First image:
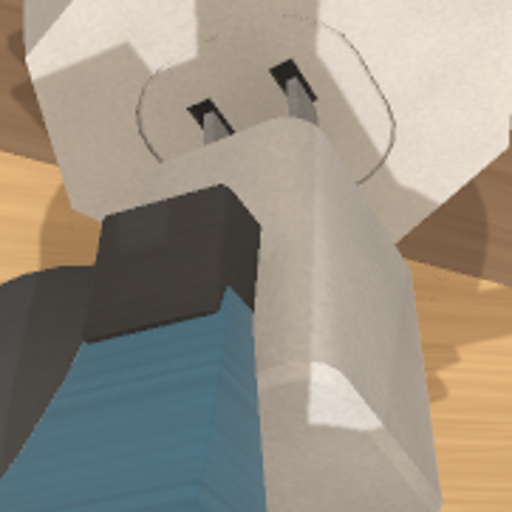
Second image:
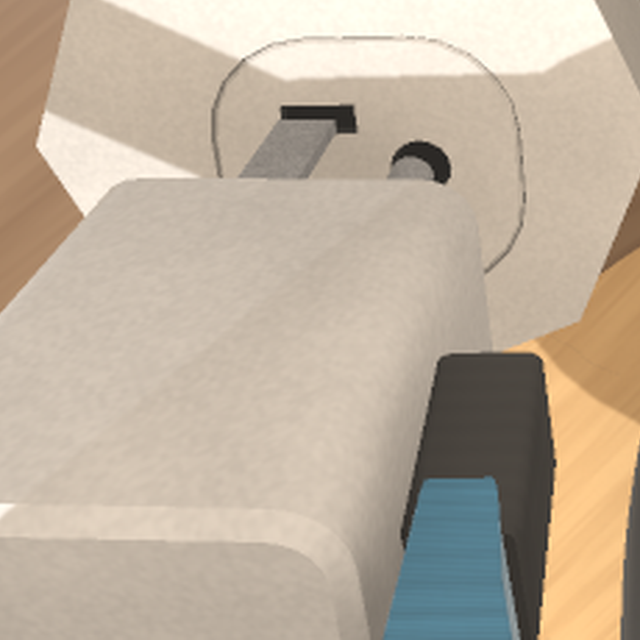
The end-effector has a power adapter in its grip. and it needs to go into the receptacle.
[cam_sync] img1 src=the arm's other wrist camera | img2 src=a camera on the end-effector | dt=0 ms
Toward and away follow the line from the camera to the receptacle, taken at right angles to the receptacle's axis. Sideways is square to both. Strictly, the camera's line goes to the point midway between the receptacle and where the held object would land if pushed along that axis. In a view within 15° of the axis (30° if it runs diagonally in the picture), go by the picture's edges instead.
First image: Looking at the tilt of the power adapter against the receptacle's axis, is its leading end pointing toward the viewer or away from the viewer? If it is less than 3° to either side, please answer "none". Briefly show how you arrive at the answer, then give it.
If it were straight, the power adapter would be seen about 42° from end-on
It's seen about 41° from end-on
Its rear end leans 42 - 41 = 1° toward the viewer, so its leading end points away from the viewer
Final answer: none
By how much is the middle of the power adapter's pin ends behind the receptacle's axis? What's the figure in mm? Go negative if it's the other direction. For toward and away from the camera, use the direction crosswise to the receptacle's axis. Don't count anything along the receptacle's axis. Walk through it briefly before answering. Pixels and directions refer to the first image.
The first image: leading end at (277, 136), receptacle at (270, 128)
The second image: leading end at (362, 172), receptacle at (370, 169)
Let g be the gap along the axis, d the offset away from the first image's camera, and s the offset to the right in the first image
s ≈ 0.8 mm
In the first image it looks 1.3 mm out along the axis: 0.66 g + 0.75 d = 1.3
In the second image it looks -0.6 mm across the axis (right is positive): 0.98 d - 0.21 s = -0.6
Solving: g = 2.5 mm, d = -0.4 mm
Final answer: -0.4
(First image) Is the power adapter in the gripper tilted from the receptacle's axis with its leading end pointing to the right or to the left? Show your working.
Leading end at (277, 136)
50 mm back along its center line: (291, 424)
If it were straight, that would be at (336, 422)
The difference has a component of 44.1 px to the left
At about 8.66 px/mm, that's 44.1 / 8.66 = 5.1 mm
Its rear end leans asin(5.1 / 50) = 6° that way, so its leading end points to the right
Final answer: right
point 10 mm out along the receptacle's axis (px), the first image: (280, 176)
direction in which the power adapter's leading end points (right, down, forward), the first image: [-0.10, -0.78, 0.62]
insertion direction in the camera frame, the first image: [-0.20, -0.78, 0.59]
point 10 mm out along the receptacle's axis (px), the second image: (346, 213)
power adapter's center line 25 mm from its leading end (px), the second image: (280, 322)
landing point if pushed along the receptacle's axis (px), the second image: (367, 162)
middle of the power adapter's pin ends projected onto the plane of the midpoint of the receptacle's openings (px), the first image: (275, 124)
